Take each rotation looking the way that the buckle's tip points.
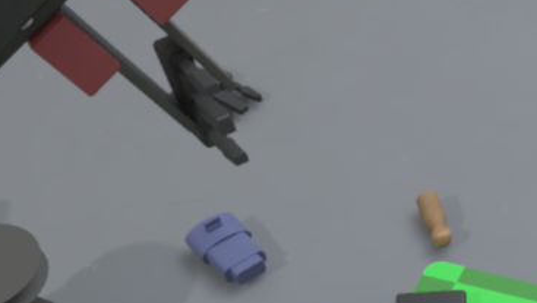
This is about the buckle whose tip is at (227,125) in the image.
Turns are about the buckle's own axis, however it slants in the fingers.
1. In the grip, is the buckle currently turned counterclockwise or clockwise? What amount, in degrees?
Counterclockwise, 24°

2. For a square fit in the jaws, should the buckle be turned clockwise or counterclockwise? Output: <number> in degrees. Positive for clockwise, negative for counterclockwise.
24
